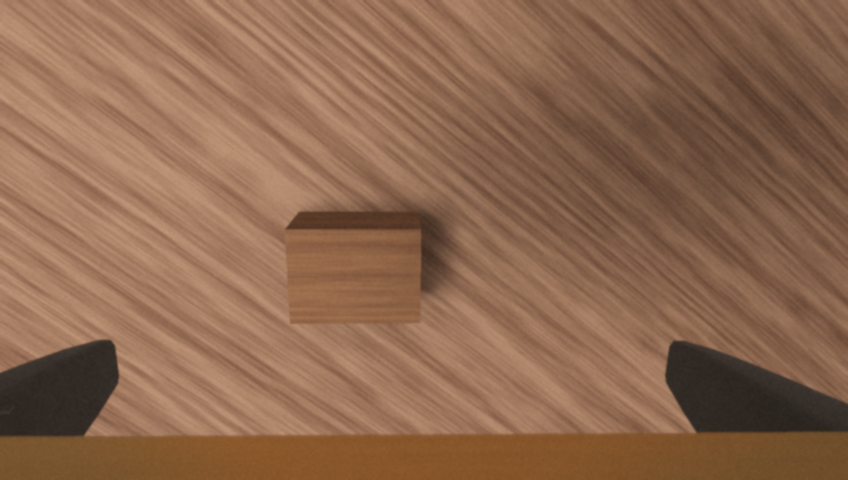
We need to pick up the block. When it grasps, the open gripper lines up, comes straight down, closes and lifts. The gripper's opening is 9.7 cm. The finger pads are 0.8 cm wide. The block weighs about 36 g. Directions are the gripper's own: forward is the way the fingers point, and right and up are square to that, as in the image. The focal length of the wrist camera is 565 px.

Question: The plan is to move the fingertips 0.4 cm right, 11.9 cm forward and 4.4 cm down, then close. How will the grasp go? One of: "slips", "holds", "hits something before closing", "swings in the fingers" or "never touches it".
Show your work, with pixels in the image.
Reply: Open fingertips: [285, 319] and [528, 320]
Their height above the table: 2.8 cm
Way in: clear.
The fingers overlap it by 0.4 cm from their tips.
They meet a corner or a slope.
That's too steep for friction to hold.
Answer: slips

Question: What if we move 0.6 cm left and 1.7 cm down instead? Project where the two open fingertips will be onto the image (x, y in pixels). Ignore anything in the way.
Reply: [95, 445] and [623, 441]

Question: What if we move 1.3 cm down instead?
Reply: [126, 426] and [657, 423]
